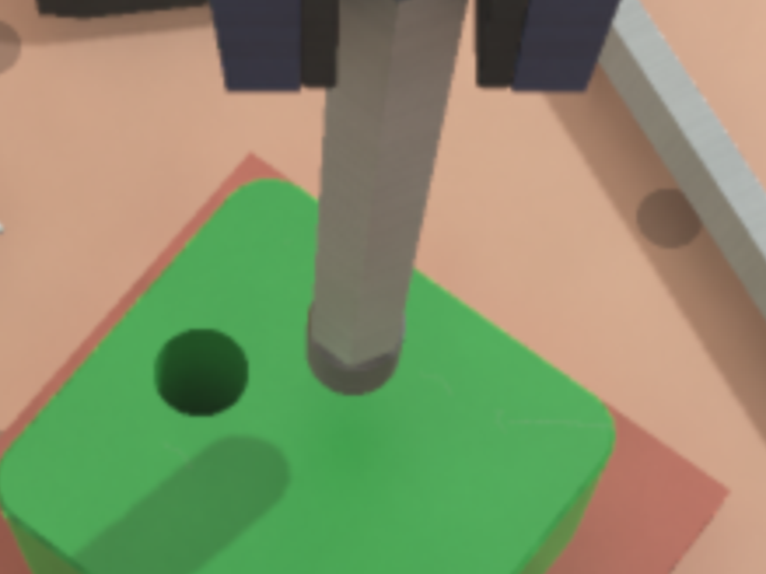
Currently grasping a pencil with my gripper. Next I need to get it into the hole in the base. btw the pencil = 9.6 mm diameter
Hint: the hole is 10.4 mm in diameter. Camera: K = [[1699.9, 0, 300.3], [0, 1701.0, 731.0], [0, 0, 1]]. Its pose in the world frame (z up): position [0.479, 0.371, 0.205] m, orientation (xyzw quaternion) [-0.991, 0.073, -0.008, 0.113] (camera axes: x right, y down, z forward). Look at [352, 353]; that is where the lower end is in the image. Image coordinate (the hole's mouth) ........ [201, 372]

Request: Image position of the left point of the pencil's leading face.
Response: [315, 354]
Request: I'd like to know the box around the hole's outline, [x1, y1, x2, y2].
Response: [153, 328, 249, 417]
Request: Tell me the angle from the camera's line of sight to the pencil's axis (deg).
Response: 20
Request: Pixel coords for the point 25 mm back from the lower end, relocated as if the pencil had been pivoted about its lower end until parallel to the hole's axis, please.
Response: [361, 225]
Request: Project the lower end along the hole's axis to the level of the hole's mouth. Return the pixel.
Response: [349, 396]
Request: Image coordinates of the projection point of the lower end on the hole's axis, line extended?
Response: [195, 327]
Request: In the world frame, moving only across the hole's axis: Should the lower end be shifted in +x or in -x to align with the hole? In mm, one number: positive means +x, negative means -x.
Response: -15.4
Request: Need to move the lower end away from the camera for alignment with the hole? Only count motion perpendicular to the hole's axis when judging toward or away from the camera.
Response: yes
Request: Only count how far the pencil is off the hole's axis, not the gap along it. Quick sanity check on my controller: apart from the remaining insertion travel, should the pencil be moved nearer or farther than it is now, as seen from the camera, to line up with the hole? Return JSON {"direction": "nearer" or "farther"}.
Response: {"direction": "farther"}
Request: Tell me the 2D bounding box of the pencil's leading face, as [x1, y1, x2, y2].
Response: [315, 317, 389, 389]
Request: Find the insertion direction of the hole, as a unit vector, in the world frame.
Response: [0.00, 0.00, -1.00]
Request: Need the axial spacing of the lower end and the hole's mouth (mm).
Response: 10.5
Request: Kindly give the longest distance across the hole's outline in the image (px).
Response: 96
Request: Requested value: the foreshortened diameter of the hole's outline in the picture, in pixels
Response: 88
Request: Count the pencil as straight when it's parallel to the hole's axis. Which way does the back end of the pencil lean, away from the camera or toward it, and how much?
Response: Toward the camera, 6 degrees.
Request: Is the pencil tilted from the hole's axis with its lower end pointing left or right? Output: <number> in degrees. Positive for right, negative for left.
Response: -1
